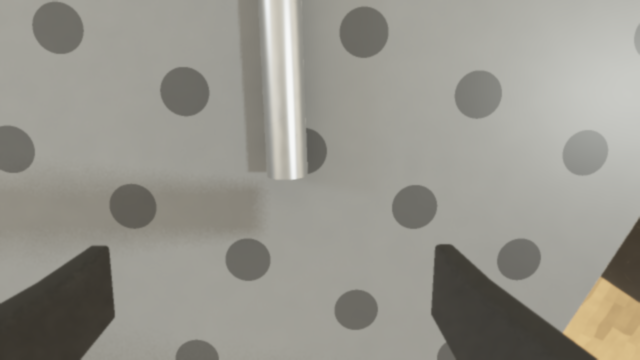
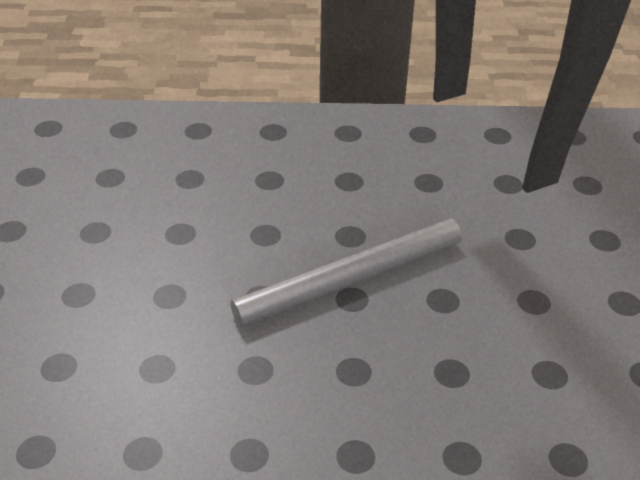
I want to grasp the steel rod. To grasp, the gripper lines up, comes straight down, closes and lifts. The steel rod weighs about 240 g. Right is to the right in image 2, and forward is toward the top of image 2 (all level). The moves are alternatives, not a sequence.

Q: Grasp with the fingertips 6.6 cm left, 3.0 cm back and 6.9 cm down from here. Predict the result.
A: It's held firmly, and lifts cleanly.

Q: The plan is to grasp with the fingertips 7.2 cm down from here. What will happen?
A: The fingers miss it, and close on air.

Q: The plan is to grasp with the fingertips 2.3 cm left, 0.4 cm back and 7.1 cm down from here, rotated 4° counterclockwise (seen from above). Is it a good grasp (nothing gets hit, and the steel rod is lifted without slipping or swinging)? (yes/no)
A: yes
